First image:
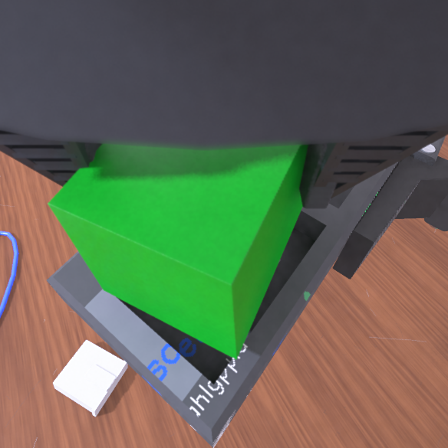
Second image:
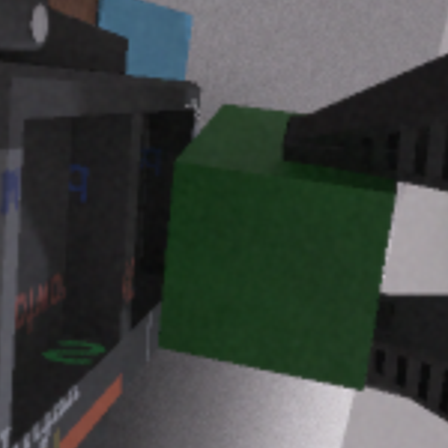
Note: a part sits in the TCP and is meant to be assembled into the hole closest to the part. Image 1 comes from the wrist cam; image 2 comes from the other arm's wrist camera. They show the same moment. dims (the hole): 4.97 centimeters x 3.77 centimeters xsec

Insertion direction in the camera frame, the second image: [-0.94, -0.07, 0.33]
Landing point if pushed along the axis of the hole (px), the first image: (212, 249)
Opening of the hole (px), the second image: (166, 206)
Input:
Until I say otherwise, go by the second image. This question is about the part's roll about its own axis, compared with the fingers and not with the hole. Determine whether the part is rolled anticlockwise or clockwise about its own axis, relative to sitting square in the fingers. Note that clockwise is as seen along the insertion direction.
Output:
Clockwise
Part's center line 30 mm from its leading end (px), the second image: (355, 241)
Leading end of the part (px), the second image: (193, 214)
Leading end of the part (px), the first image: (212, 239)
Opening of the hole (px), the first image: (215, 251)
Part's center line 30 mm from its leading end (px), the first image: (201, 158)
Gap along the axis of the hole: 0.54 cm
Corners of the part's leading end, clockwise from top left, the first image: (195, 158), (307, 194), (236, 359), (103, 290)
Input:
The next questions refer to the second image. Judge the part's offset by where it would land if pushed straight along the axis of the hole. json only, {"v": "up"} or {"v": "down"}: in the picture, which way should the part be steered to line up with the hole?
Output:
{"v": "up"}
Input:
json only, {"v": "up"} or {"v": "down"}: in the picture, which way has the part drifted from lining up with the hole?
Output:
{"v": "down"}
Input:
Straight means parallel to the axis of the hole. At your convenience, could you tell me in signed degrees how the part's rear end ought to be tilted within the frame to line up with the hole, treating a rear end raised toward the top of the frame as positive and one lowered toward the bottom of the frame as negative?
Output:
+4°
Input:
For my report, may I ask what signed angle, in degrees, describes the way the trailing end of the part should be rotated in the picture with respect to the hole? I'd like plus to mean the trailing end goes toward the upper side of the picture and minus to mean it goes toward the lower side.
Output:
+4°
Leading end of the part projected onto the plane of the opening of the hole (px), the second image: (166, 212)
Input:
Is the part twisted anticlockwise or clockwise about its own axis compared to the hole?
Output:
Anticlockwise
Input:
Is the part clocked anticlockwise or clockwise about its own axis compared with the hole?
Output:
Anticlockwise
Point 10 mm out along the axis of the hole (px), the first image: (215, 232)
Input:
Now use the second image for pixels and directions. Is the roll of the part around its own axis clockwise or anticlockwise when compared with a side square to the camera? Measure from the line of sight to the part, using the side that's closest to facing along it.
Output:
Anticlockwise
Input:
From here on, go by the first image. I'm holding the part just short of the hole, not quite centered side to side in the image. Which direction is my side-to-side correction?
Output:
Rightward.
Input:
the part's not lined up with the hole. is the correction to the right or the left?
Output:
to the right
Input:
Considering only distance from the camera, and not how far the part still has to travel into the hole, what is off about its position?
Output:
It is too far from the camera
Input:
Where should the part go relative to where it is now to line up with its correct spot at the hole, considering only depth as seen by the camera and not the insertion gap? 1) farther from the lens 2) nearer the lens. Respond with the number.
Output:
2
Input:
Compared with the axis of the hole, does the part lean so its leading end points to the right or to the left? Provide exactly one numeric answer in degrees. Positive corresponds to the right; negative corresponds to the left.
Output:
3
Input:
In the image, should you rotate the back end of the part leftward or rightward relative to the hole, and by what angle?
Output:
Rightward, 3°
